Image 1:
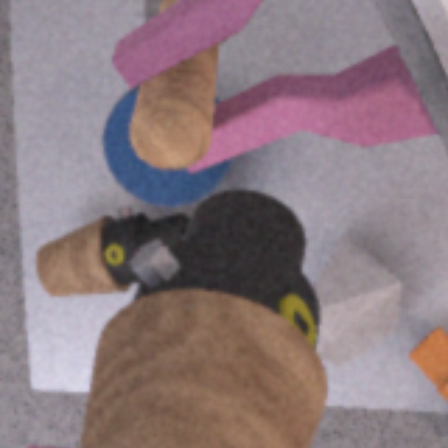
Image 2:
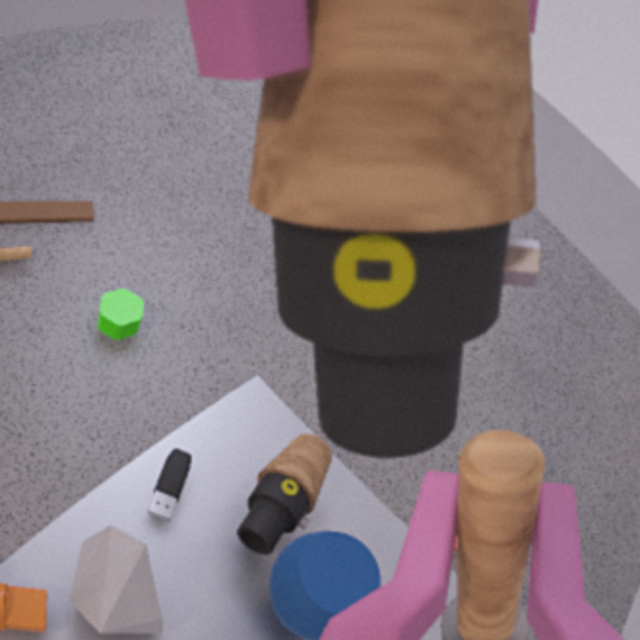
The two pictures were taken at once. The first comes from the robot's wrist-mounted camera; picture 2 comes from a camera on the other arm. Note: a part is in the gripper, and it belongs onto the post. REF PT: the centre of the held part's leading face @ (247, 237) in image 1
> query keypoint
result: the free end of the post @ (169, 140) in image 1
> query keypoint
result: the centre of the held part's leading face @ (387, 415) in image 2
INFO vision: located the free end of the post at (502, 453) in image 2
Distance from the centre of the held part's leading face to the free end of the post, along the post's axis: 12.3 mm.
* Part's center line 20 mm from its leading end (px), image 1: (227, 314)
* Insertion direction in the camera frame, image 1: [0.08, -0.74, 0.66]
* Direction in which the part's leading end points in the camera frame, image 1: [0.22, -0.75, 0.62]
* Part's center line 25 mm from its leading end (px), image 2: (390, 255)
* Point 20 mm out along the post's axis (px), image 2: (511, 359)
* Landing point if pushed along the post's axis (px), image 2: (393, 470)
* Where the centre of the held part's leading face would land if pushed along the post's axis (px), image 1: (247, 197)
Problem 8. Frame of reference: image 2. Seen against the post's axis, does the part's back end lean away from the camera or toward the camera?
Away
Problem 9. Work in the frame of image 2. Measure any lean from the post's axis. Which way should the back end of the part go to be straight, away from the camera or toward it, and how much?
Toward the camera, 7.8 degrees.
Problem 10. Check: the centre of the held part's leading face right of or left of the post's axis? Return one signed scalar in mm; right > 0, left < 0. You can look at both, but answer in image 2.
-18.1
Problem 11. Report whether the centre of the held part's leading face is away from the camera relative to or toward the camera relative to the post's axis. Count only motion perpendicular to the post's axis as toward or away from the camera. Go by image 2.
Toward
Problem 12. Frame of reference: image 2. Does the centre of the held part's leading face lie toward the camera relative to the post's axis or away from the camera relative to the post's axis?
Toward
